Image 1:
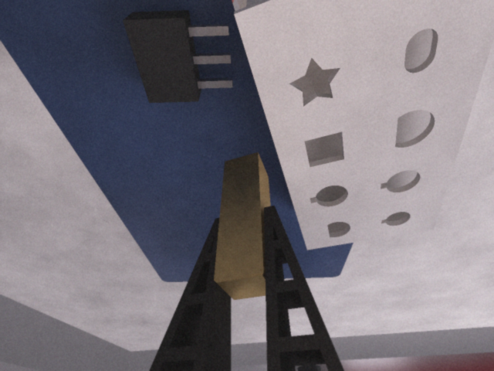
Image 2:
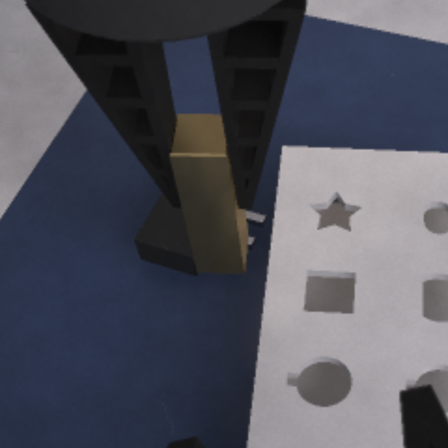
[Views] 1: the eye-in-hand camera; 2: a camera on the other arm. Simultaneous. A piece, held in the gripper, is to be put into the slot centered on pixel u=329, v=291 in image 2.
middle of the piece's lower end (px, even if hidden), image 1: (247, 168)
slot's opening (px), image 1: (325, 150)
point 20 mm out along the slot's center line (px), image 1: (334, 180)
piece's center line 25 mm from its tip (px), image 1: (247, 210)
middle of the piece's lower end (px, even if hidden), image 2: (223, 254)
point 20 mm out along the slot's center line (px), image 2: (330, 256)
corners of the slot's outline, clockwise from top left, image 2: (307, 269), (355, 272), (353, 313), (303, 311)
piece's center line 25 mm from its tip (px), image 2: (214, 206)
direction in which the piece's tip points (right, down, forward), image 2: [0.02, 0.50, 0.87]
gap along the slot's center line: 7.7 mm
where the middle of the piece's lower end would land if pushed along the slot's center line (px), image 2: (225, 268)
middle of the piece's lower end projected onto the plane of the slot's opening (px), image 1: (247, 157)

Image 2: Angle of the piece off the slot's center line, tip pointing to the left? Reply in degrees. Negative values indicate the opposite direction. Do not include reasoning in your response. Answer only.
-0.1

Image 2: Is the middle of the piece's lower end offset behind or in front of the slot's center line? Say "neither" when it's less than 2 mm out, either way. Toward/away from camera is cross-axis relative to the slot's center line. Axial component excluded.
behind

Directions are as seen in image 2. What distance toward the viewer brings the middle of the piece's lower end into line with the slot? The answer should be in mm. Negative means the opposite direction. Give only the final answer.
13.0

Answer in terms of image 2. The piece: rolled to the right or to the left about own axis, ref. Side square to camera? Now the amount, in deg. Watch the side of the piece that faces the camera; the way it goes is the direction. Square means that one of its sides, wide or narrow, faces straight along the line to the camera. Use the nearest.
14.1° left

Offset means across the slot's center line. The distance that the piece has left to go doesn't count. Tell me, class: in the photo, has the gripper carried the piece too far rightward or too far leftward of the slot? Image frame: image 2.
It has carried it too far leftward.

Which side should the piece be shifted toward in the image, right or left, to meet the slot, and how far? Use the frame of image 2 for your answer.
Right, 34.7 mm
